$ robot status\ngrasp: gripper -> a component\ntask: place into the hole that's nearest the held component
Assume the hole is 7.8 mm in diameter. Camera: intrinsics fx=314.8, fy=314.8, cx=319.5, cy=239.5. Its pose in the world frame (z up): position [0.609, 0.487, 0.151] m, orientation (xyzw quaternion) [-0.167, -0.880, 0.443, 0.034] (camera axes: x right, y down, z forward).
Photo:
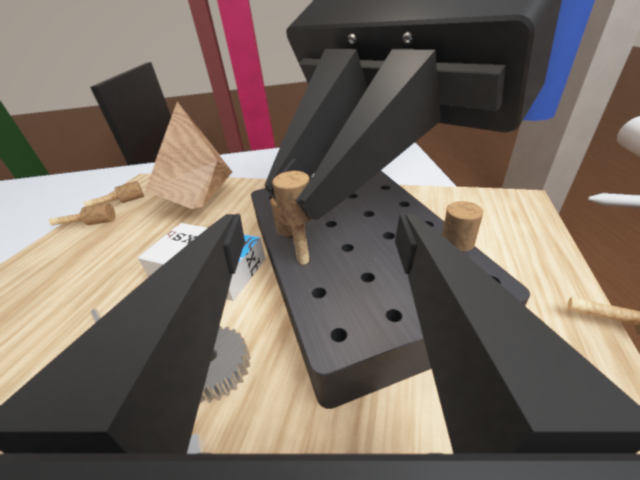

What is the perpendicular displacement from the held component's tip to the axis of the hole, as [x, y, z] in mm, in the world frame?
[-0.2, -0.1, 0.0]
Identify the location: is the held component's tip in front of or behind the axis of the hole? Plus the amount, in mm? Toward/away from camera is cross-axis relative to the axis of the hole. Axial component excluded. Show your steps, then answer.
Bottom at [303, 260], hole at [303, 260]
Gap along the axis ≈ 0.2 mm
Pushed straight in, it lands at [303, 260]
Its miss has a component of 0.1 px toward the viewer
Scale that way ≈ 1.11 px/mm
Offset = 0.1 / 1.11 = 0.1 mm
Answer: in front, 0.1 mm
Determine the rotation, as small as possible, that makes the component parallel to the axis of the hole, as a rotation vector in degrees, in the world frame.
[0, 0, 0]
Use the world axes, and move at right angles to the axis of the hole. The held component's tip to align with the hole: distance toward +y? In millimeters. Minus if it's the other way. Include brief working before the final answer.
Move to the right ≈ 0.2 mm, along [-0.98, 0.19, 0.00]
Move away from the viewer ≈ 0.1 mm, along [-0.19, -0.98, 0.00]
y: 0.2 × 0.19 + 0.1 × -0.98 = -0.1 mm
Answer: -0.1
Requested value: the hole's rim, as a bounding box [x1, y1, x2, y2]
[297, 256, 310, 265]
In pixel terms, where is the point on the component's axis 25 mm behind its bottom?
[297, 225]
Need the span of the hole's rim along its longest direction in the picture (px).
13 px
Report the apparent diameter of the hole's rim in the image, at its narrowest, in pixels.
9 px
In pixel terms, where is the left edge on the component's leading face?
[297, 261]
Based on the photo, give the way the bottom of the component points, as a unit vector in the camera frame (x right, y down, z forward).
[0.09, 0.79, 0.61]
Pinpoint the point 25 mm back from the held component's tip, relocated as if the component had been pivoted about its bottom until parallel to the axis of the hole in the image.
[297, 225]
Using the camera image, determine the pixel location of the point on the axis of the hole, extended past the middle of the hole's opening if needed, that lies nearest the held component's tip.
[303, 260]
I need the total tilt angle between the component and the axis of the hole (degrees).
0°
